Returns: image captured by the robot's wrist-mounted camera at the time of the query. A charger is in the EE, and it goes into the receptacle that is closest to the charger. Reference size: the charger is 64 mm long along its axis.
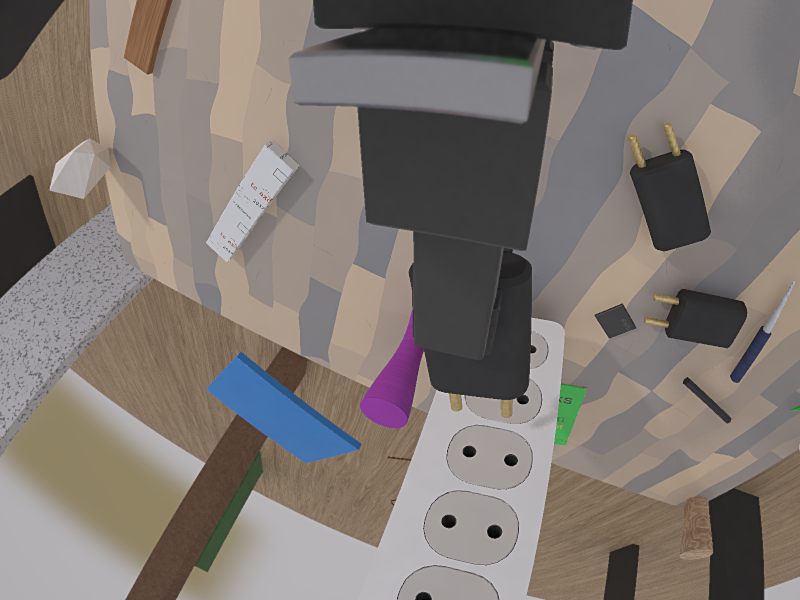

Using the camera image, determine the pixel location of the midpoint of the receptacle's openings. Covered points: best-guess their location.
x=490, y=455

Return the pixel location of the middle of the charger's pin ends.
x=481, y=411

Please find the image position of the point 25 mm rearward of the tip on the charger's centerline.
x=478, y=364

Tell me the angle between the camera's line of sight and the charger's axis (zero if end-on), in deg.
38°

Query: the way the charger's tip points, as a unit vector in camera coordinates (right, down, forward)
[0.17, 0.79, 0.59]

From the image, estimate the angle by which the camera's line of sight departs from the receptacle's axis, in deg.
28°

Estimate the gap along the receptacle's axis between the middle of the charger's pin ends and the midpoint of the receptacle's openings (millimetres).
36.5 mm

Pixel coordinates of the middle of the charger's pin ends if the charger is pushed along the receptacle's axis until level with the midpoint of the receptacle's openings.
x=474, y=456

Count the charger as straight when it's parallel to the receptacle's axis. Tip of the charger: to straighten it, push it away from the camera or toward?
Away

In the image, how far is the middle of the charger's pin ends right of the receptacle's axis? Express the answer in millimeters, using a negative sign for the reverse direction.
-6.6

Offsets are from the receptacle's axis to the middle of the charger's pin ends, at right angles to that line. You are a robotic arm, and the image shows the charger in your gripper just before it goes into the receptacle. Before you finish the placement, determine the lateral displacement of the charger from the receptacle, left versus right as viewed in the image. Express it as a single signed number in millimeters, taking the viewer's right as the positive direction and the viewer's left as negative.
-6.6 mm

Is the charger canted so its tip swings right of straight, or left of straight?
Right

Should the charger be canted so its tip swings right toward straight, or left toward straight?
Left

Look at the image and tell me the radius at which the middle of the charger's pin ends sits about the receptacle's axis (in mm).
6.8 mm
